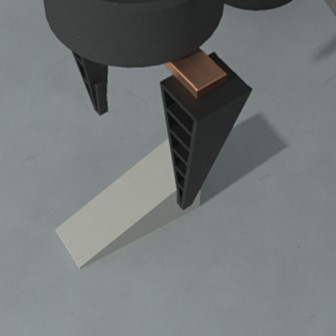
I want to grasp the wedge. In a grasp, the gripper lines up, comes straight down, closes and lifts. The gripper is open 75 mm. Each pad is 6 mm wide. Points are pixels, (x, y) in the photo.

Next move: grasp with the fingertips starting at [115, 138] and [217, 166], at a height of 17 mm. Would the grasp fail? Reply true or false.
true
